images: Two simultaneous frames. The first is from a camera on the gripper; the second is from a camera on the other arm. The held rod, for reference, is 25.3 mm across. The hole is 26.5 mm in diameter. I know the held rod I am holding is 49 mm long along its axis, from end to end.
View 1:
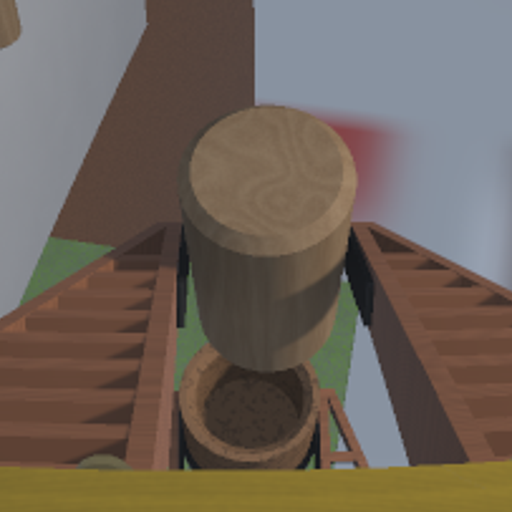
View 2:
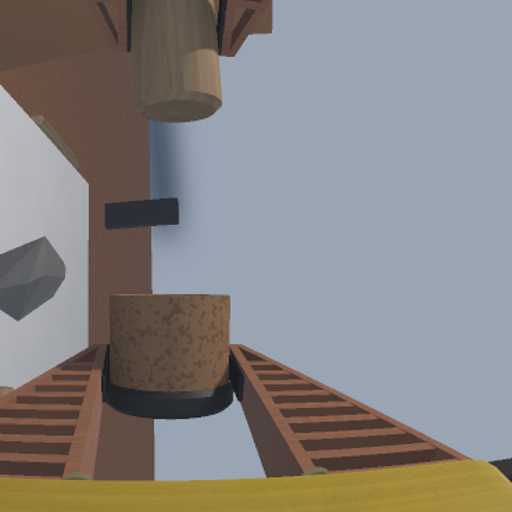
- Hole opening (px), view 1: (249, 394)
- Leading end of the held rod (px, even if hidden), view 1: (267, 311)
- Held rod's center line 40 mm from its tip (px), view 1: (266, 200)
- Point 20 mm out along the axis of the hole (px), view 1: (251, 362)
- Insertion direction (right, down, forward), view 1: [0.00, 0.55, 0.84]
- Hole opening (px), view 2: (169, 294)
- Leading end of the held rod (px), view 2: (178, 112)
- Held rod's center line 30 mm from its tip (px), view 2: (173, 22)
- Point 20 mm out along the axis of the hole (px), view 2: (169, 224)
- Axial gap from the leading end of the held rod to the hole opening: 52.7 mm
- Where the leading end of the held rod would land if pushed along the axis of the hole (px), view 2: (179, 295)
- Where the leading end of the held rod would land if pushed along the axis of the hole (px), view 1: (260, 408)
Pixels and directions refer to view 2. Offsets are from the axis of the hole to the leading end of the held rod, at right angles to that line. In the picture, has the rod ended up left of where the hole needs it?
No
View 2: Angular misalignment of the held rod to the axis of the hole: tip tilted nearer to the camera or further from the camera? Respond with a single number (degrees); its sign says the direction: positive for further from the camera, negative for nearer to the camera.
2
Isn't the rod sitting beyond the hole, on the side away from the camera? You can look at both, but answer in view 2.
No
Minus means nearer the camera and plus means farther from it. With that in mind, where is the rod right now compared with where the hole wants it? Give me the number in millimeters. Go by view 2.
-3.5 mm
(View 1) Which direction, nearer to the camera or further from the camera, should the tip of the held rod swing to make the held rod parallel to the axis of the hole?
Nearer
